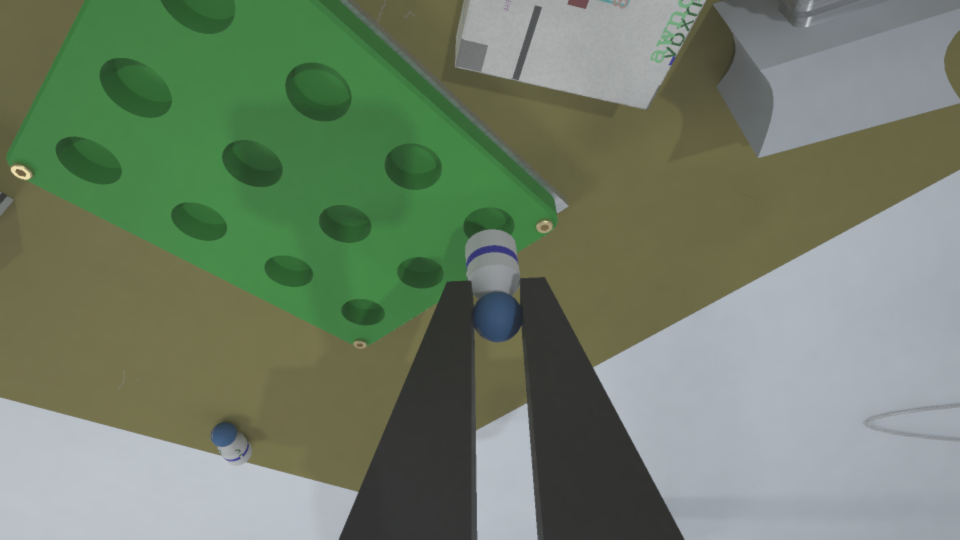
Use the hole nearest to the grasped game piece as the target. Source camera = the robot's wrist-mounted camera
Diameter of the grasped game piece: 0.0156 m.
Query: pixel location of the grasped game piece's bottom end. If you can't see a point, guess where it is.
[490, 246]
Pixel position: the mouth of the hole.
[488, 226]
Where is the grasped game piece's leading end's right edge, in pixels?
[514, 245]
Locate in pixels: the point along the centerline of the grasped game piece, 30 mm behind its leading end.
[498, 324]
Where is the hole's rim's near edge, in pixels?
[488, 207]
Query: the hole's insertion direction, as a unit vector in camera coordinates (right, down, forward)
[-0.01, -0.75, 0.66]
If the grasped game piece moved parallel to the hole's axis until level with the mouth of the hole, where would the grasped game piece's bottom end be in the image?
[488, 205]
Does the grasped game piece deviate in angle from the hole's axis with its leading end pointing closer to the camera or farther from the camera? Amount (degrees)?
0 degrees
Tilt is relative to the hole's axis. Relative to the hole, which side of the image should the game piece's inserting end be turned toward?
Right
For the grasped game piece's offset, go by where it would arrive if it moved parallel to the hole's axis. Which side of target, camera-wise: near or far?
Near.
